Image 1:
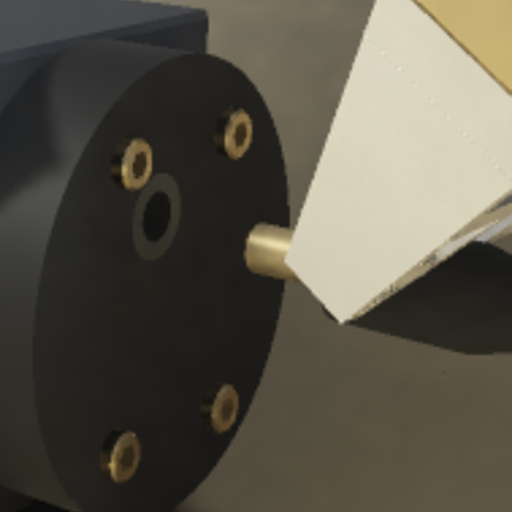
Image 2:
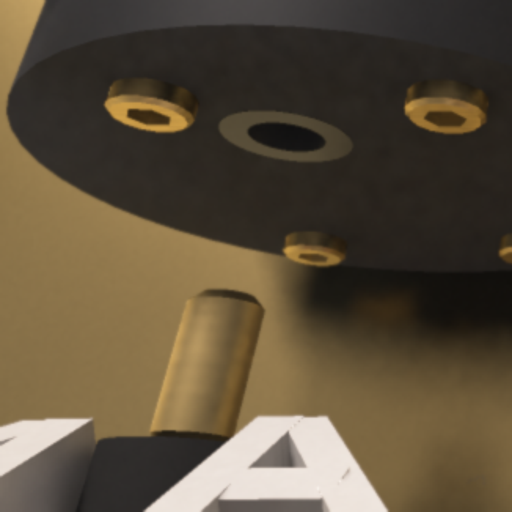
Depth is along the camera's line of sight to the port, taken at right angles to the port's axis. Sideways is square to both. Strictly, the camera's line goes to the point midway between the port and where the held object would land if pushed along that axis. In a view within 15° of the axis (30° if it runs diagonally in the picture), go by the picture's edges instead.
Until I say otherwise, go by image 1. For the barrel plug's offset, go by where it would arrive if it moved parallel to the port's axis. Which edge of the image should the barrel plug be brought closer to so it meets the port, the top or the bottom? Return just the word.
top
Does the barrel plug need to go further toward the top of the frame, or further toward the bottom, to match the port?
Further toward the top
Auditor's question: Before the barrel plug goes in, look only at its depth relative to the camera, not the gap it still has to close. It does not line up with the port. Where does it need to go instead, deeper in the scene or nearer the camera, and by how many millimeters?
Deeper in the scene, 1.5 mm
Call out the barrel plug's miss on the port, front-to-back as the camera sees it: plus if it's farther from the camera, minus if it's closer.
-1.5 mm
